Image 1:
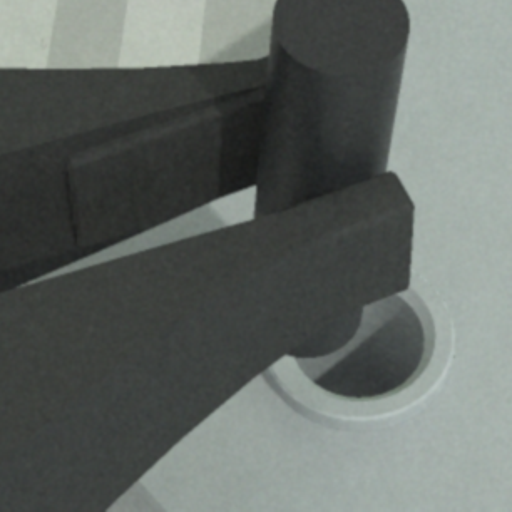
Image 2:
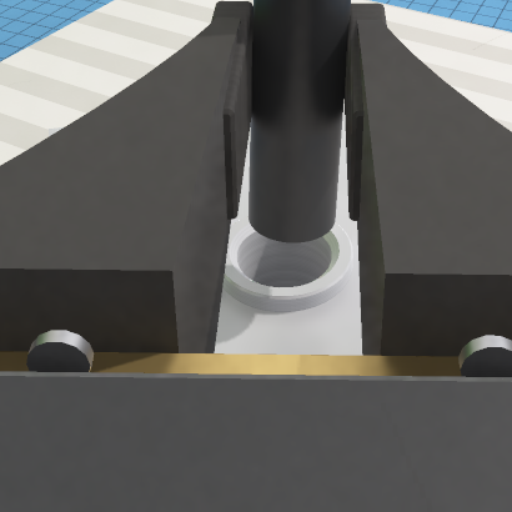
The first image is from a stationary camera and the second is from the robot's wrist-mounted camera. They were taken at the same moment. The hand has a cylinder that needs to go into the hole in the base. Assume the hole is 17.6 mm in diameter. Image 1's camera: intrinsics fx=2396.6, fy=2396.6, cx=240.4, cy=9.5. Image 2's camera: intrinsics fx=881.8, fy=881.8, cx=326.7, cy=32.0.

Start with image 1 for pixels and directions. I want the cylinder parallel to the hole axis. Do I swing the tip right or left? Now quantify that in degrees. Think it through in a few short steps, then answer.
Tip at x=303, y=307
50 mm back along its center line: x=335, y=63
If it were straight, that would be at x=304, y=59
The difference has a component of 31.4 px right
At about 9.15 px/mm, that's 31.4 / 9.15 = 3.4 mm
Its back end leans asin(3.4 / 50) = 4° that way, so its tip points left
Answer: 4° right
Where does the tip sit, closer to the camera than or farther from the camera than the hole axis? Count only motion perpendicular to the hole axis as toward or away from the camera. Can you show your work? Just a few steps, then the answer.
Image 1: tip at x=303, y=307, hole at x=357, y=333
Image 2: tip at x=291, y=216, hole at x=284, y=248
Let g be the gap along the axis, d the offset away from image 1's camera, and s the offset to the right in image 1
s ≈ -7.0 mm
In image 1 it looks 3.0 mm out along the axis: 0.53 g + 0.85 d + 0.02 s = 3.0
In image 2 it looks 5.3 mm out along the axis: 0.77 g + 0.3 d + 0.57 s = 5.3
Solving: g = 14.0 mm, d = -5.1 mm
Answer: Closer
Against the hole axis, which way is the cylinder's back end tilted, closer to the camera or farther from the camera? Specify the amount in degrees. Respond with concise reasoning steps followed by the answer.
Tip at x=303, y=307
50 mm back along its center line: x=335, y=63
If it were straight, that would be at x=304, y=59
The difference has a component of 3.2 px closer to the camera
At about 7.17 px/mm, that's 3.2 / 7.17 = 0.4 mm
Its back end leans asin(0.4 / 50) = 0° that way
Answer: 0°
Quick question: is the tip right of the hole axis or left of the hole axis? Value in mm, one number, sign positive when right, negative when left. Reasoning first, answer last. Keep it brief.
Tip at x=303, y=307, hole at x=357, y=333
Gap along the axis ≈ 14.2 mm
Pushed straight in, it lands at x=303, y=366
Its miss has a component of 53.7 px left
Scale that way ≈ 7.66 px/mm
Offset = 53.7 / 7.66 = 7.0 mm
Answer: -7.0
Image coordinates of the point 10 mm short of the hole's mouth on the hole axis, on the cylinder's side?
x=359, y=292
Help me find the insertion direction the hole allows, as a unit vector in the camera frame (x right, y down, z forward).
[0.02, 0.64, 0.77]
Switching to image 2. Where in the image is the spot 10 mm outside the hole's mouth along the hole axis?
x=284, y=205
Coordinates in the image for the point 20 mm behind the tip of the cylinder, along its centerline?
x=296, y=111
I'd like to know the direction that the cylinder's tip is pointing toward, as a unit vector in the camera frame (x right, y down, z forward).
[-0.06, 0.92, 0.39]
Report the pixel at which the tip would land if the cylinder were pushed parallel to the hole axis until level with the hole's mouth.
x=291, y=281
